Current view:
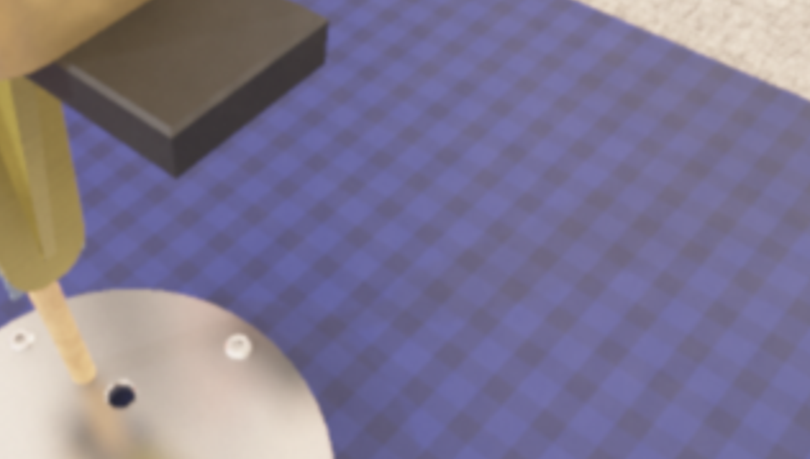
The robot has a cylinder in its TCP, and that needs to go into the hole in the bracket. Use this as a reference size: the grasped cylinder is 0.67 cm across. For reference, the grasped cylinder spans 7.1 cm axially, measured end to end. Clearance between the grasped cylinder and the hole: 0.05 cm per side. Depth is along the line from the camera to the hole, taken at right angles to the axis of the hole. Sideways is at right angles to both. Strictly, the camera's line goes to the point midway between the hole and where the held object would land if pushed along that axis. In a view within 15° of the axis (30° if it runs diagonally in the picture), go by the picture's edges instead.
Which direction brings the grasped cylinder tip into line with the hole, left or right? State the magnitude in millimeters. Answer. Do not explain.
Right, 6.6 mm
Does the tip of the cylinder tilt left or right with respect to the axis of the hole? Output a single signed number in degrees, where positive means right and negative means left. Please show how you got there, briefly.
Tip at (83, 372)
30 mm back along its center line: (54, 312)
If it were straight, that would be at (54, 312)
The difference has a component of 0.0 px right
At about 4.35 px/mm, that's 0.0 / 4.35 = 0.0 mm
Its top leans asin(0.0 / 30) = 0° that way
So: 0
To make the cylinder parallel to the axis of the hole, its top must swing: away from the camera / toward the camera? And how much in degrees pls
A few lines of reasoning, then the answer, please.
If it were straight, the cylinder would be seen about 31° from end-on
It's seen about 31° from end-on
Its top leans 31 - 31 = 0°
So: 0°
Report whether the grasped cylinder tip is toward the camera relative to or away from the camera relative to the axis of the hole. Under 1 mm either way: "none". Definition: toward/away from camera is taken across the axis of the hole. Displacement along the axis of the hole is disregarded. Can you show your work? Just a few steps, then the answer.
Tip at (83, 372), hole at (121, 395)
Gap along the axis ≈ 1.3 mm
Pushed straight in, it lands at (84, 374)
Its miss has a component of 33.5 px away from the camera
Scale that way ≈ 3.27 px/mm
Offset = 33.5 / 3.27 = 10.2 mm
So: Away
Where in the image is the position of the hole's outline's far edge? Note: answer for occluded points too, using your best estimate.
(115, 383)
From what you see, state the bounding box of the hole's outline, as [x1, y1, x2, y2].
[106, 382, 135, 408]
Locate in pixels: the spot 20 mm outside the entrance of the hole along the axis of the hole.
(106, 358)
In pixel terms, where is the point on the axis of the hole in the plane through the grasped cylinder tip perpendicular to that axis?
(120, 392)
